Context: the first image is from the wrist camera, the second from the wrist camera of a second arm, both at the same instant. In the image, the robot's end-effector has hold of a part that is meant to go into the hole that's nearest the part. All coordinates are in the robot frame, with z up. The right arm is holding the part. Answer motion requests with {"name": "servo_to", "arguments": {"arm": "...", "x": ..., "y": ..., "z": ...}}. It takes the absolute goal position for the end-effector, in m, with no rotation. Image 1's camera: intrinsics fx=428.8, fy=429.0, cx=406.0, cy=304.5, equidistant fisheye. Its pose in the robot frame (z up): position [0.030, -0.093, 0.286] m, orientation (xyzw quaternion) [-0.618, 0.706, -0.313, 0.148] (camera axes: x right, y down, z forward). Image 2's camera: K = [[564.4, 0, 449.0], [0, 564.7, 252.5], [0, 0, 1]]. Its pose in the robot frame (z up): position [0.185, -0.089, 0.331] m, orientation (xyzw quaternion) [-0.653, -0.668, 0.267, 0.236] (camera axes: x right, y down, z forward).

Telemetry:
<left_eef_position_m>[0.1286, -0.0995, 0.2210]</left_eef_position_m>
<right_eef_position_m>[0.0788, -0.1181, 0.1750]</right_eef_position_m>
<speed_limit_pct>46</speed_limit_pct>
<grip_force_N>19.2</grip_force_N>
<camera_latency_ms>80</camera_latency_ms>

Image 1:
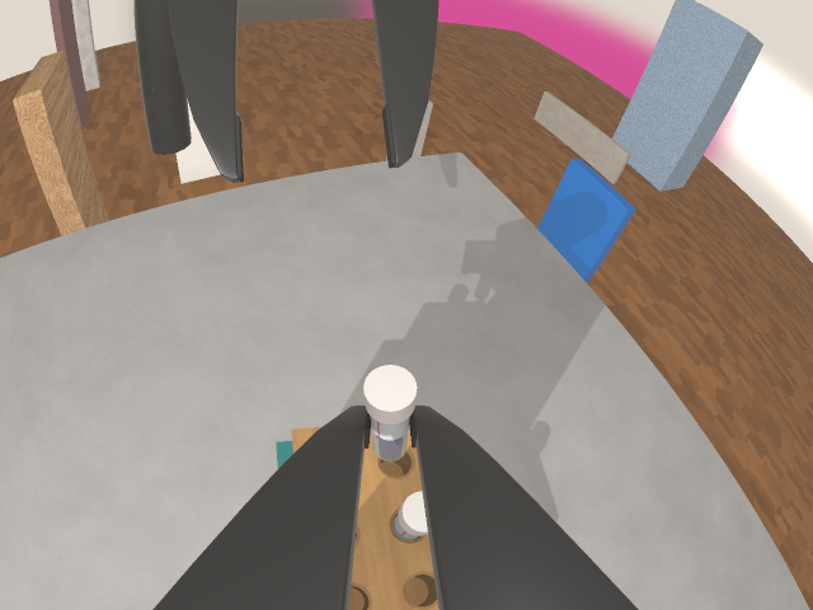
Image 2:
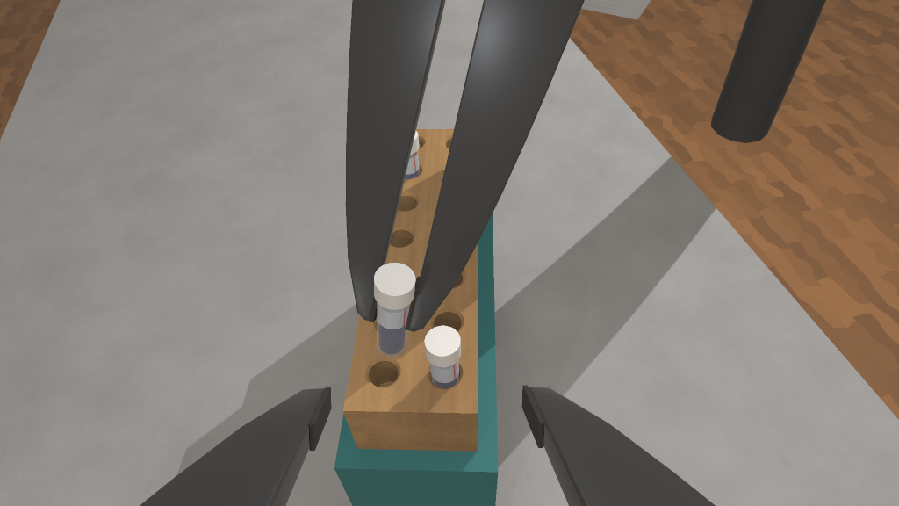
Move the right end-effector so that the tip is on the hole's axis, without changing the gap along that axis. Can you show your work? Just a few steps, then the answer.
Now at [0.0788, -0.1181, 0.1750]
Move by [0.0006, -0.0052, 0.0000]
x: 0.0788 + 0.0006 = 0.0794
y: -0.1181 - 0.0052 = -0.1233
z: 0.1750 + 0.0000 = 0.1750
Answer: {"name": "servo_to", "arguments": {"arm": "right", "x": 0.0794, "y": -0.1233, "z": 0.1750}}
